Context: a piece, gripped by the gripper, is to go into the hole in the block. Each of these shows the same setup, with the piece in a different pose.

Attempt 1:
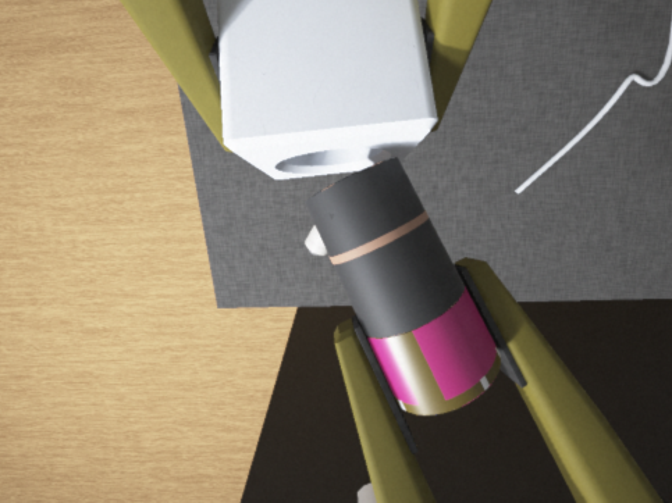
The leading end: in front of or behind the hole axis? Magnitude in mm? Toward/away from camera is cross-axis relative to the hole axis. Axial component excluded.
in front, 6 mm
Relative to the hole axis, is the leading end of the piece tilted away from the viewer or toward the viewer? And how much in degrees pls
toward, 1°
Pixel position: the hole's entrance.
x=333, y=162
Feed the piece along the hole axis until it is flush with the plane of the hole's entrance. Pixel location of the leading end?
x=348, y=156
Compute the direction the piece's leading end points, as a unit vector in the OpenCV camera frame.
[-0.44, -0.89, 0.14]

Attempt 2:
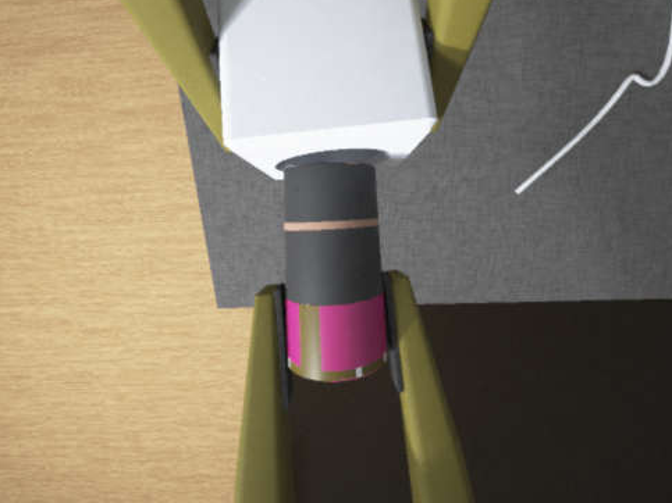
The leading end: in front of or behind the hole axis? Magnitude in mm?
behind, 4 mm
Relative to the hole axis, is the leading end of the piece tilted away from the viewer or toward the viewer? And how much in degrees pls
toward, 2°
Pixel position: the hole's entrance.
x=333, y=162
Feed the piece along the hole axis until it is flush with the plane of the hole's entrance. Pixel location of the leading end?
x=329, y=165
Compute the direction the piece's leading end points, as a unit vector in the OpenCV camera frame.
[-0.05, -0.99, 0.14]

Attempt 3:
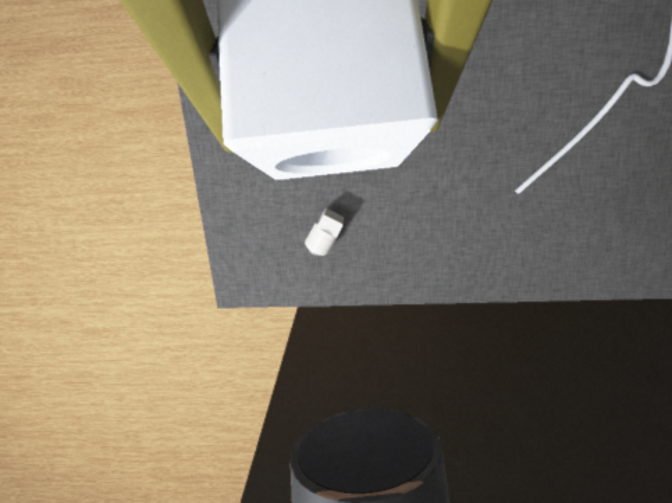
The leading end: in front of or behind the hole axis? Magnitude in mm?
in front, 23 mm
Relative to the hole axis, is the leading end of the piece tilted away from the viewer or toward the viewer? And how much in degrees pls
away, 4°
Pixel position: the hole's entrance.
x=333, y=162
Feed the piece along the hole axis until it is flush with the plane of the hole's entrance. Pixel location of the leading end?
x=332, y=141
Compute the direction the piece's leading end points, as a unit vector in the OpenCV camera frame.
[-0.09, -0.97, 0.24]

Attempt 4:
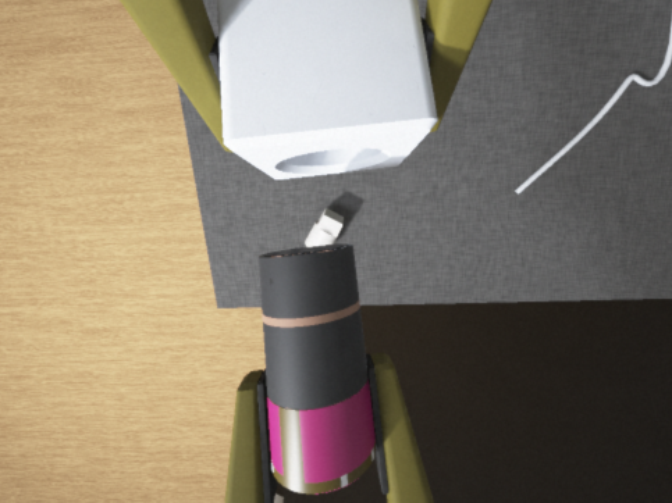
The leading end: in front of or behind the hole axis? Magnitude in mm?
behind, 6 mm
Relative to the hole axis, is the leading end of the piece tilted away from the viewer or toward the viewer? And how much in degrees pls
0°
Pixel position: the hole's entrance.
x=333, y=162
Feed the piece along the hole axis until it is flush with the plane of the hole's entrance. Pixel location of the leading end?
x=299, y=170
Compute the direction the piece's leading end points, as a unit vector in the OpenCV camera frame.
[-0.11, -0.98, 0.17]

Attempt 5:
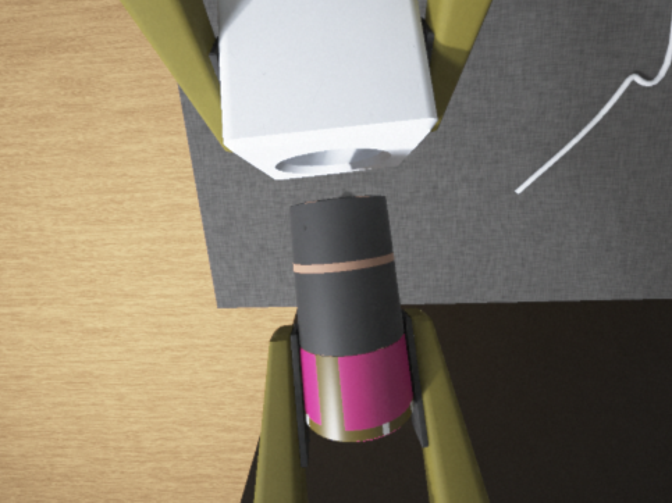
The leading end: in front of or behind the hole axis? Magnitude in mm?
0 mm
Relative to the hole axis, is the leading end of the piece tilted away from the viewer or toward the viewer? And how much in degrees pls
0°
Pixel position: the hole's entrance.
x=333, y=162
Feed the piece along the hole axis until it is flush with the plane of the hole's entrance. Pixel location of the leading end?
x=333, y=162
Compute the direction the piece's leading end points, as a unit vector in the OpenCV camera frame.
[-0.11, -0.98, 0.17]

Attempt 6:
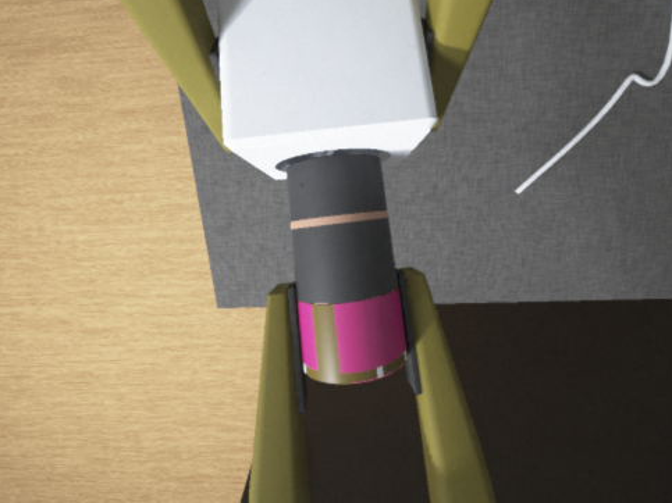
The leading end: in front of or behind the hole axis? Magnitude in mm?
behind, 1 mm
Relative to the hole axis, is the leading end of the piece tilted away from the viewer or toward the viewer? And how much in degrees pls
0°
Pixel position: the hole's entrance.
x=333, y=162
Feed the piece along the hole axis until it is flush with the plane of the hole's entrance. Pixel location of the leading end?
x=333, y=163
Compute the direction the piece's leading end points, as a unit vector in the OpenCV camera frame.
[-0.12, -0.98, 0.17]

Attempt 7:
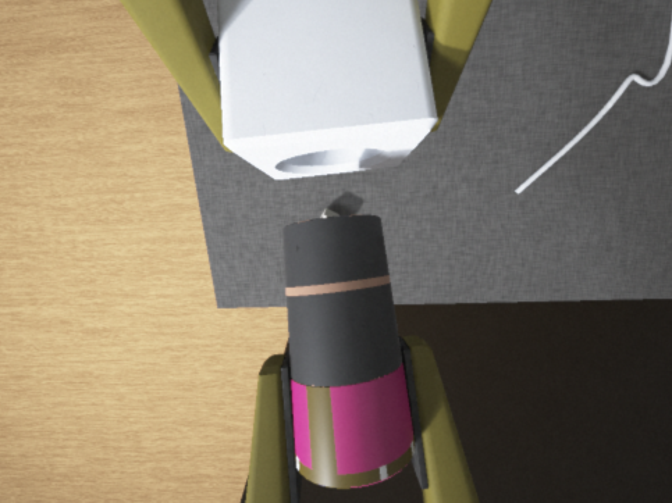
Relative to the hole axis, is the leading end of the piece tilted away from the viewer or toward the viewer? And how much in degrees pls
away, 7°
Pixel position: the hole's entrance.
x=333, y=162
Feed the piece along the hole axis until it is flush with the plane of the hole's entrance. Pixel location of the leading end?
x=325, y=163
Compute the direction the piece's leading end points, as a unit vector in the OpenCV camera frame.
[-0.12, -0.95, 0.29]
